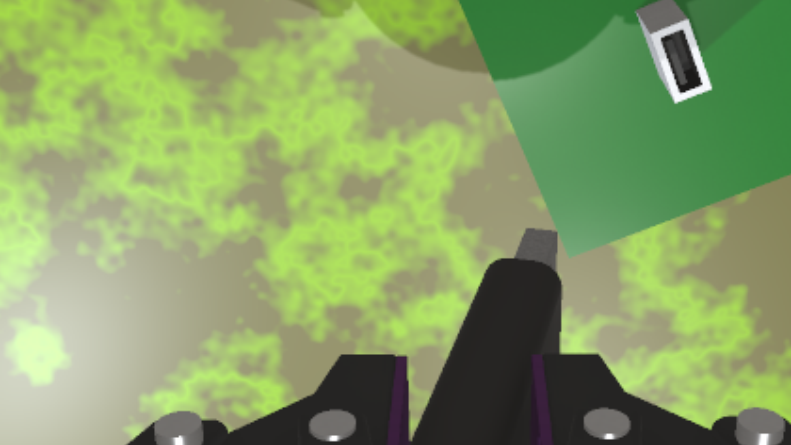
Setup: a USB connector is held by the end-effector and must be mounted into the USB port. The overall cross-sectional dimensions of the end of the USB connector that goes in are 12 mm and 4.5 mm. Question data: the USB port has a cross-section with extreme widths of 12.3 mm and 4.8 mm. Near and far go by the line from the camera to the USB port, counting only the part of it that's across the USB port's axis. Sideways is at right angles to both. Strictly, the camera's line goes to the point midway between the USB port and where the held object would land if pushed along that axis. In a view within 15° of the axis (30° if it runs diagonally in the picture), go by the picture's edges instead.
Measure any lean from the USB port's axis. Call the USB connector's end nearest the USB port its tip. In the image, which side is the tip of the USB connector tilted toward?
Right
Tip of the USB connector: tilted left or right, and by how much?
Right by 16°
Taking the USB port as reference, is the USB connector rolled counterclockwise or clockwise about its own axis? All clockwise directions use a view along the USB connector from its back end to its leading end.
clockwise
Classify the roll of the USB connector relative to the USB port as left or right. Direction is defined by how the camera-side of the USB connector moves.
right
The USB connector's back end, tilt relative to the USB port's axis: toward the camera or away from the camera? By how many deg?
away, 1°
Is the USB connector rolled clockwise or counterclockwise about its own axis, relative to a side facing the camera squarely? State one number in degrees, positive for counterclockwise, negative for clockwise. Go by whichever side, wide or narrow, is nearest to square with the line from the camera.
16
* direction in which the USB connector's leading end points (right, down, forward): [0.25, -0.50, 0.83]
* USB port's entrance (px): (681, 61)
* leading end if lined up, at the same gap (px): (772, 197)
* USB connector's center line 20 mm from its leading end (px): (510, 348)
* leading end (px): (541, 264)
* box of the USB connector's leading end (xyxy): [525, 226, 557, 301]
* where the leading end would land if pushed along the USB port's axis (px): (519, 112)
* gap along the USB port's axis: 70 mm
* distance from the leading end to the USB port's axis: 33 mm
